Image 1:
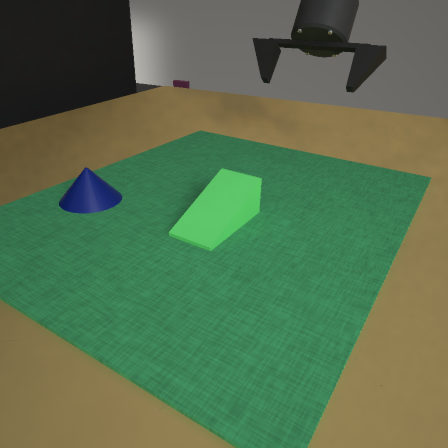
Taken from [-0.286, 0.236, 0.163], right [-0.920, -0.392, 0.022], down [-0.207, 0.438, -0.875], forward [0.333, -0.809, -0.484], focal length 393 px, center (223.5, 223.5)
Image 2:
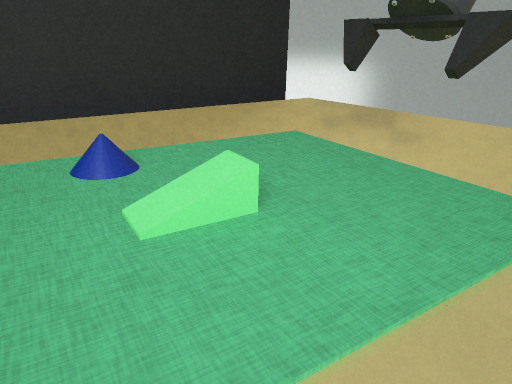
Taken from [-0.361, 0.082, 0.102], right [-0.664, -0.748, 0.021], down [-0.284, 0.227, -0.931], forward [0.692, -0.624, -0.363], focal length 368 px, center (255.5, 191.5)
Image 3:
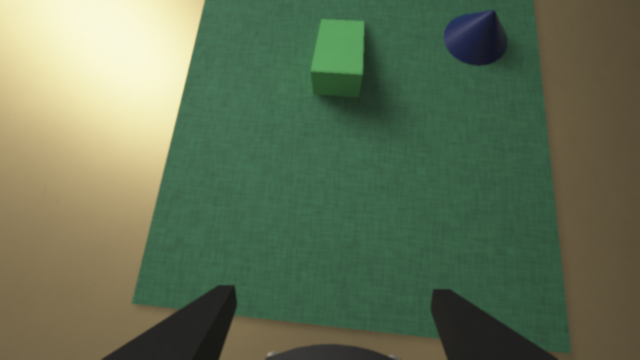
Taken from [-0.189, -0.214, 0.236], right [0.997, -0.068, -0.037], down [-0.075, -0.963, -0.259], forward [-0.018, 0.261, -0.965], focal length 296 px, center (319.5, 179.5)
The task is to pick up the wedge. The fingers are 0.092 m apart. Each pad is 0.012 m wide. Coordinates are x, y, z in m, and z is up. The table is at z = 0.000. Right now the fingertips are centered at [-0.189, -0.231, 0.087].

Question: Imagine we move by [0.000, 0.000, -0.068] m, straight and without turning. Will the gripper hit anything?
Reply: No

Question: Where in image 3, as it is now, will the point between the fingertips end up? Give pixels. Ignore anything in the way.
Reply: [332, 284]

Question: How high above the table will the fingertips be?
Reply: 0.019 m

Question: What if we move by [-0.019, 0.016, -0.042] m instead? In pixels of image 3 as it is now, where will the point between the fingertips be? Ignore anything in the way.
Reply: [299, 263]

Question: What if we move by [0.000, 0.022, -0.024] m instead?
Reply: [329, 250]

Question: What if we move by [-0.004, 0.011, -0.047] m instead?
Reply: [324, 269]

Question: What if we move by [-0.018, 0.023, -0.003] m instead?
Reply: [292, 248]
